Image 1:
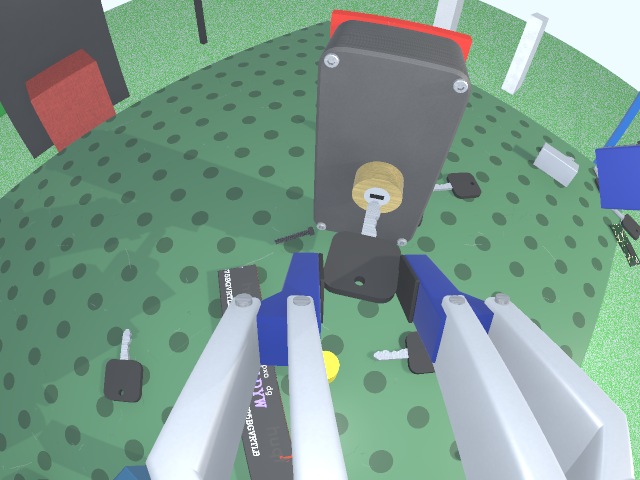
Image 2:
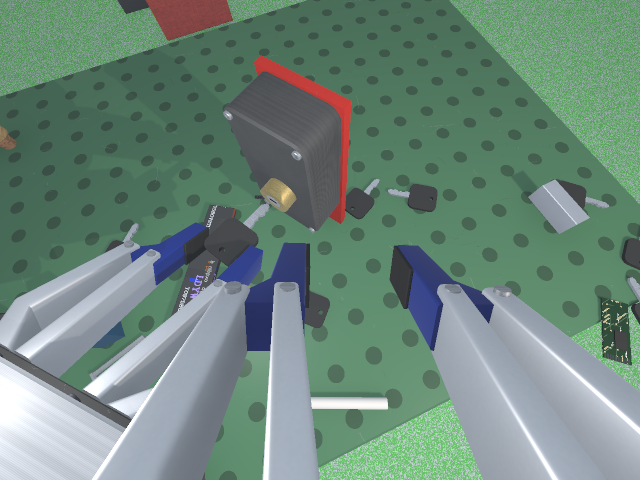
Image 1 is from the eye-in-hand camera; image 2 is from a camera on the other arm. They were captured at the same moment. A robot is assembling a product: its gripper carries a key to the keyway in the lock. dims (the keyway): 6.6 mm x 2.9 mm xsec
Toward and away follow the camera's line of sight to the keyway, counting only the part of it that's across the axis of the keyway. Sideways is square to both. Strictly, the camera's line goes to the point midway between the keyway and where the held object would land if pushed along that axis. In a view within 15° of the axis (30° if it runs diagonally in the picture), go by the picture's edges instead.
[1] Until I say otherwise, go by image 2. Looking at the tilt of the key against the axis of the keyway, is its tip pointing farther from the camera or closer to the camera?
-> farther

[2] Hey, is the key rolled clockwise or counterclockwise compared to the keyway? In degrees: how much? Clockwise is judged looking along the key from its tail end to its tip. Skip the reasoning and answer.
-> 0.0°

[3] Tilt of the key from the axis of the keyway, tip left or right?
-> right

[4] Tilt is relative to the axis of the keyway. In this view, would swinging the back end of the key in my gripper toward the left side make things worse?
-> Yes
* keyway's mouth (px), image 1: [376, 196]
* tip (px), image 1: [375, 202]
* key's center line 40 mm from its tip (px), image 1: [360, 274]
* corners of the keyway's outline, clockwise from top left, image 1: [370, 193], [384, 196], [383, 200], [369, 197]
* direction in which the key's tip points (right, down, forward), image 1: [0.21, -0.73, 0.64]
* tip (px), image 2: [268, 205]
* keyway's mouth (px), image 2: [273, 201]
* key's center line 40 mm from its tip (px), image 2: [227, 246]
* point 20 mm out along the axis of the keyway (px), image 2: [255, 222]
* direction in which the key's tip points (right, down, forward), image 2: [0.60, -0.70, 0.38]
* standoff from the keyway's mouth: 4.8 mm
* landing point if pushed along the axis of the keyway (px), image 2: [272, 200]
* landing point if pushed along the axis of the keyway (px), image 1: [376, 194]

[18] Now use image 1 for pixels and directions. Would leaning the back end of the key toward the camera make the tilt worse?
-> Yes
